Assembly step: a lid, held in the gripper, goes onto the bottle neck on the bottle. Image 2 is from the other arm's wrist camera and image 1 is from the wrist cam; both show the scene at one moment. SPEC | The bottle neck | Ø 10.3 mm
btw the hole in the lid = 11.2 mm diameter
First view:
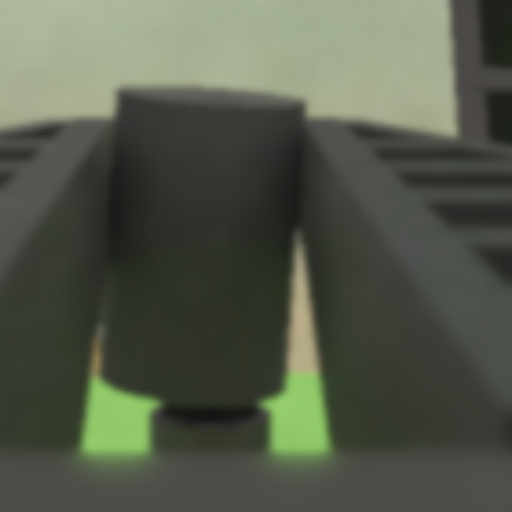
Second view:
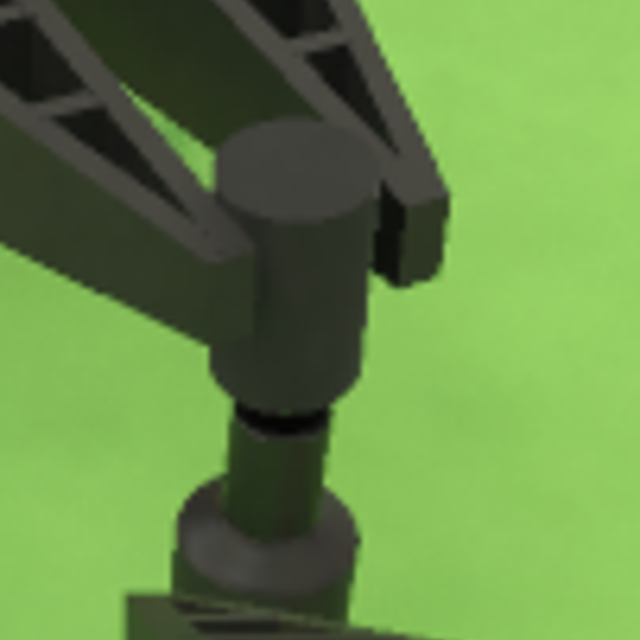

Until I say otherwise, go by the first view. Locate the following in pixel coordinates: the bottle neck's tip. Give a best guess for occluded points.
(210, 411)

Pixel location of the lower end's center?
(192, 383)

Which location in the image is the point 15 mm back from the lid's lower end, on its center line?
(204, 198)

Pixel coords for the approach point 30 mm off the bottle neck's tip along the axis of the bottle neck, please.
(210, 45)

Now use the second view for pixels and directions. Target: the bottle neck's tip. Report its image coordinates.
(282, 406)

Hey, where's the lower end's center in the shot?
(284, 363)

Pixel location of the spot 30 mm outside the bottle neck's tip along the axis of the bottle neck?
(314, 146)

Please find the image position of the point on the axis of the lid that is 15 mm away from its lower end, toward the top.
(291, 242)

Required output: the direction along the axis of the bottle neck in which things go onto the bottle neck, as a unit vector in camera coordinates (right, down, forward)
[0.00, 0.70, 0.72]

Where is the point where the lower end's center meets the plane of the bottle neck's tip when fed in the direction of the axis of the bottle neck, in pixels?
(282, 386)

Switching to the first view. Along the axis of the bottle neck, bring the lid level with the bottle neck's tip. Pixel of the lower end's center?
(192, 420)

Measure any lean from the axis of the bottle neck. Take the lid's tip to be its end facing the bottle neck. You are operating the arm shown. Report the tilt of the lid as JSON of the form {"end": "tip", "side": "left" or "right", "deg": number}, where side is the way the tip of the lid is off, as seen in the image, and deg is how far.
{"end": "tip", "side": "left", "deg": 4}

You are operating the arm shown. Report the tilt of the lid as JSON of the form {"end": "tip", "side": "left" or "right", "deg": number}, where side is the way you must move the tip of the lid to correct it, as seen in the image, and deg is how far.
{"end": "tip", "side": "right", "deg": 4}

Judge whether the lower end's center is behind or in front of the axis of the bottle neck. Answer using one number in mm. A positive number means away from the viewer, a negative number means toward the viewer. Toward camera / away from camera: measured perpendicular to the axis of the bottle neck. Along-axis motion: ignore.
-3

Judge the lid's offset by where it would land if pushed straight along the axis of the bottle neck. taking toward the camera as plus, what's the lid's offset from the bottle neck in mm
+3 mm

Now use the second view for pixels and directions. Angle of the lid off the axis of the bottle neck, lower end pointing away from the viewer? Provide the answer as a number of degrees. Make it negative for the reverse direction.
3

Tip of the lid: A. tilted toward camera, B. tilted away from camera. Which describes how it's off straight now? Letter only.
B

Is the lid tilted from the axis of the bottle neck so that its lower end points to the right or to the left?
right

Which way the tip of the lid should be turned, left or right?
It should be turned to the left.
